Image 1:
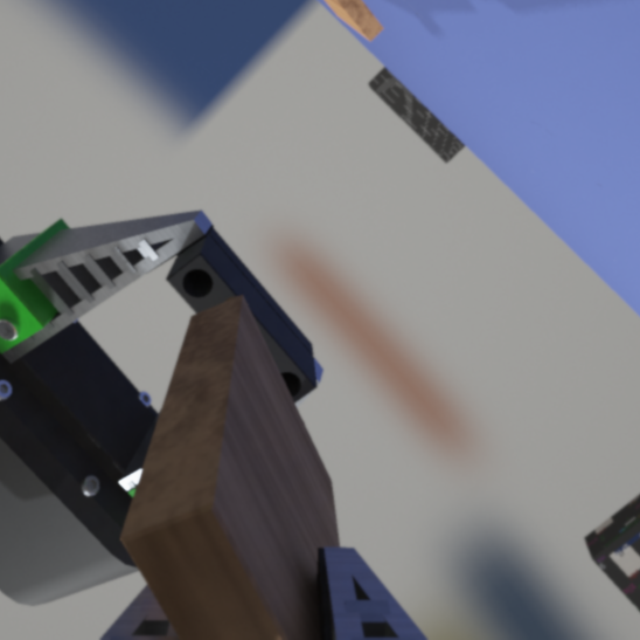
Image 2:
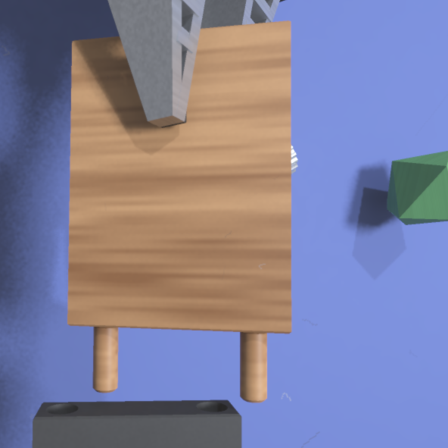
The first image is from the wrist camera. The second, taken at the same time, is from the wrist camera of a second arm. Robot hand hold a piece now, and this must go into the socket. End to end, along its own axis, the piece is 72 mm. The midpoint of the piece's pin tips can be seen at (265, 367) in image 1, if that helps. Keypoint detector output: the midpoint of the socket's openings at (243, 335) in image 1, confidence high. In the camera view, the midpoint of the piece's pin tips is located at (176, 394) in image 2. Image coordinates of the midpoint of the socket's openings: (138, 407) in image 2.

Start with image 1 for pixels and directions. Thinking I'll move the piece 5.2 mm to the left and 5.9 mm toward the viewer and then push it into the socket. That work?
Not yet. Roll the piece 15° anticlockwise, as seen from its rear end. Then make that move, and slide it straight in.

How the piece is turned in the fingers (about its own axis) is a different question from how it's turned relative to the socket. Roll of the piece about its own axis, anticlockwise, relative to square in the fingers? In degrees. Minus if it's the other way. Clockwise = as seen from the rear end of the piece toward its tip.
25
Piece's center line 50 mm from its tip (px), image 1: (259, 532)
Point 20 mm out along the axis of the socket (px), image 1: (238, 380)
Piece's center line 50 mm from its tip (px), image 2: (178, 150)
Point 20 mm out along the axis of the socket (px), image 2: (139, 308)
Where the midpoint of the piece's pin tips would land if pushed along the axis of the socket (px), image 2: (176, 407)
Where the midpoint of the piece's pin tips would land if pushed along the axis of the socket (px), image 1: (265, 362)
